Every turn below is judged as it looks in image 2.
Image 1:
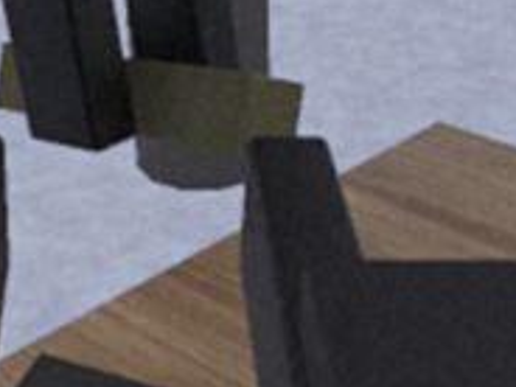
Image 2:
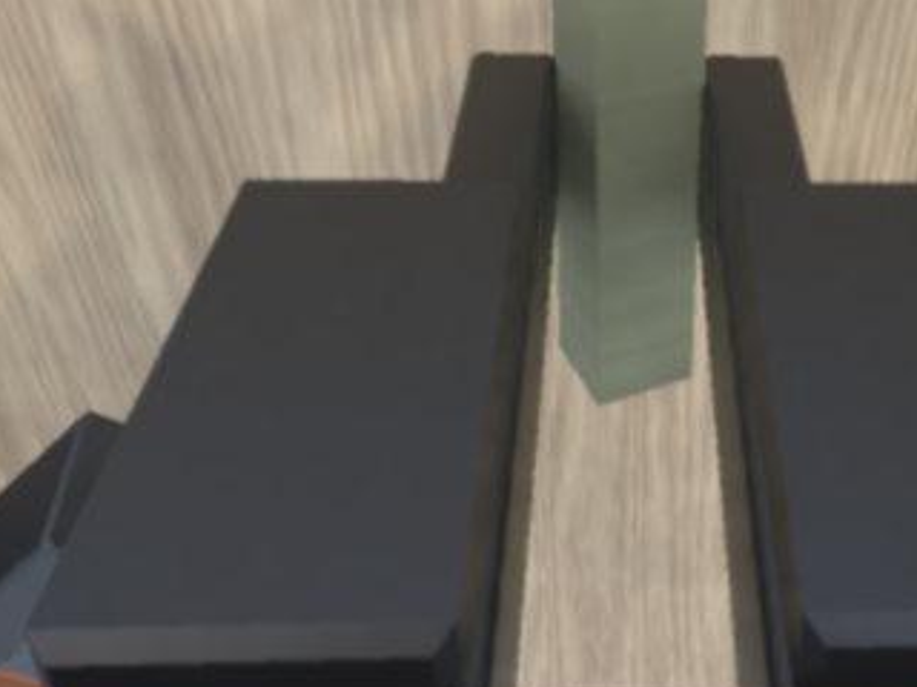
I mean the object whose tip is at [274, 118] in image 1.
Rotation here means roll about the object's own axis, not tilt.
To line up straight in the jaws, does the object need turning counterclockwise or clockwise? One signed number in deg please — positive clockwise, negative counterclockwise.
+24

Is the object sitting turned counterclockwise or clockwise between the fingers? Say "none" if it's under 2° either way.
counterclockwise
